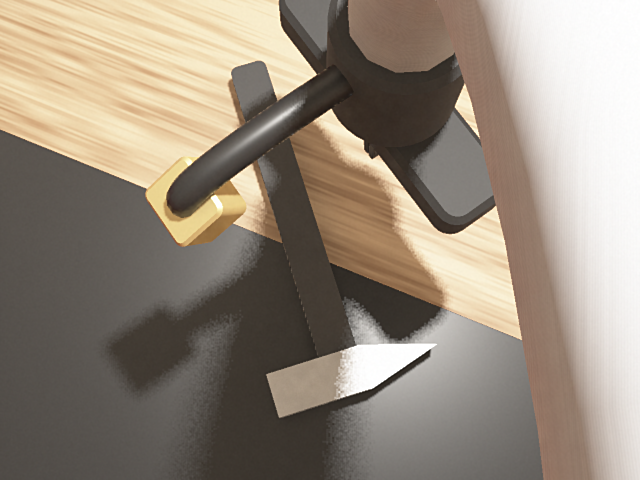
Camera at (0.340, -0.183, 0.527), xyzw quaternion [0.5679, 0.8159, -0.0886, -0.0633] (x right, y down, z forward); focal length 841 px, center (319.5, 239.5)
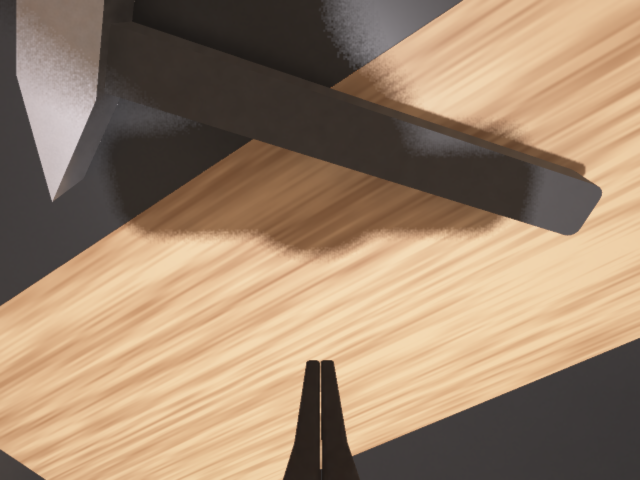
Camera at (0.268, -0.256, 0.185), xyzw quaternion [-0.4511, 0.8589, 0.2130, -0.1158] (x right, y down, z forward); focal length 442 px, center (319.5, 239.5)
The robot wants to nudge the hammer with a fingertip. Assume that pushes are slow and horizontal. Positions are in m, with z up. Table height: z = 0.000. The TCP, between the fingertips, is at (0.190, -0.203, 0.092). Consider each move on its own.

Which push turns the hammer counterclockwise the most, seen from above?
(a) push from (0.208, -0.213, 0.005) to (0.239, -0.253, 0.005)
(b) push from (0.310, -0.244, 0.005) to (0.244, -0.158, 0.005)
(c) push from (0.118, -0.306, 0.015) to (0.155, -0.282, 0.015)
(a)
